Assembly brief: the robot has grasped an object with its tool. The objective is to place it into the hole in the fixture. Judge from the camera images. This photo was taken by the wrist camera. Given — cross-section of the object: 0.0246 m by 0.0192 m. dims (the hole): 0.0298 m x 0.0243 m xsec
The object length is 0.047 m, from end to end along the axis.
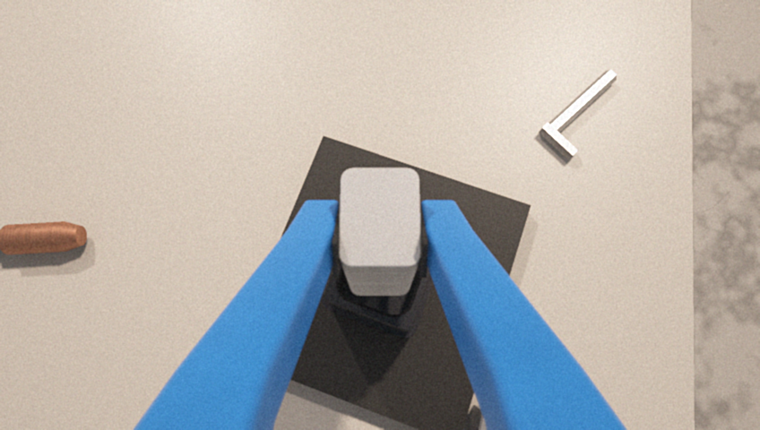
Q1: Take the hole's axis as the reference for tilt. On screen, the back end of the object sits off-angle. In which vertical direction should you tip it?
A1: Down

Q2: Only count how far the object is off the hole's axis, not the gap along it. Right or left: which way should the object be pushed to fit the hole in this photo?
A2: It should be pushed to the right.

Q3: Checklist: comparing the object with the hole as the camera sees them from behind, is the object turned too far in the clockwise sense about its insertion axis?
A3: No

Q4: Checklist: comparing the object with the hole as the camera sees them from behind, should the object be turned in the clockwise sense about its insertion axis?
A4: Yes

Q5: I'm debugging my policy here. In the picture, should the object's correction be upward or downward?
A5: Downward
